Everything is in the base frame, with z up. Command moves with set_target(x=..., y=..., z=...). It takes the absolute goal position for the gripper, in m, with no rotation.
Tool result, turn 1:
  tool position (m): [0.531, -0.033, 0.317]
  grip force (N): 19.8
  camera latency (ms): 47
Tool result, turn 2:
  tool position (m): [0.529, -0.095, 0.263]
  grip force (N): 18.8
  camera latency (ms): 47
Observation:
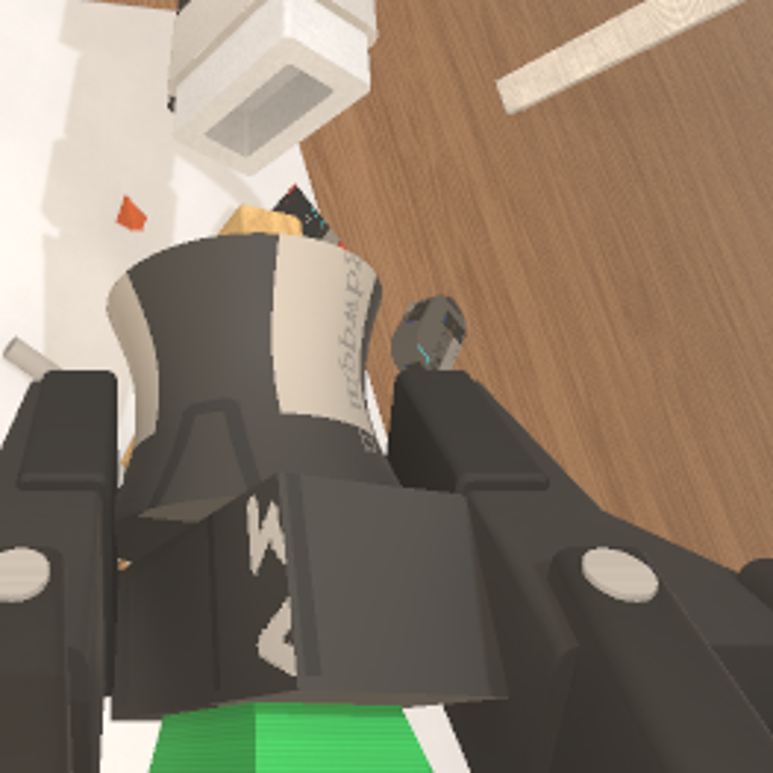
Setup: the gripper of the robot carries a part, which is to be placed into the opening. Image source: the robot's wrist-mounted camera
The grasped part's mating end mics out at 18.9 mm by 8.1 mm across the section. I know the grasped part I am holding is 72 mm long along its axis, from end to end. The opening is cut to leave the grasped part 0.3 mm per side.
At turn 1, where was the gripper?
[0.531, -0.033, 0.317]
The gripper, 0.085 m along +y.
set_target(x=0.529, y=-0.010, z=0.263)
